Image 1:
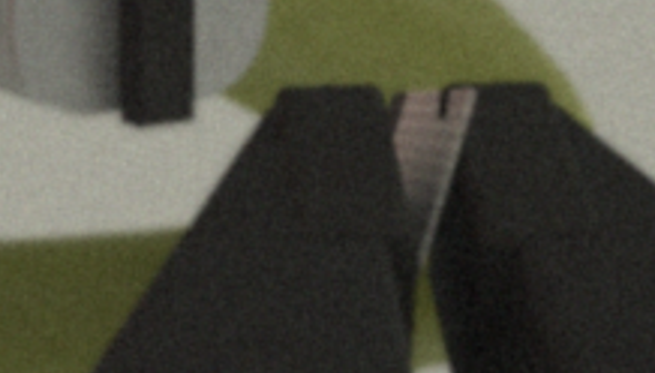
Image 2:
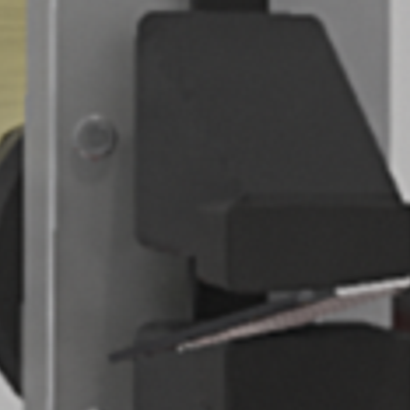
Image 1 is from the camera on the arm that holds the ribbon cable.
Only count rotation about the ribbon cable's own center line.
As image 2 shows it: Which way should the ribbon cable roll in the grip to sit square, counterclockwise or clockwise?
Clockwise
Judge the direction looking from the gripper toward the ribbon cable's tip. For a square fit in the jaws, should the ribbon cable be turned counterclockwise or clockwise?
Counterclockwise
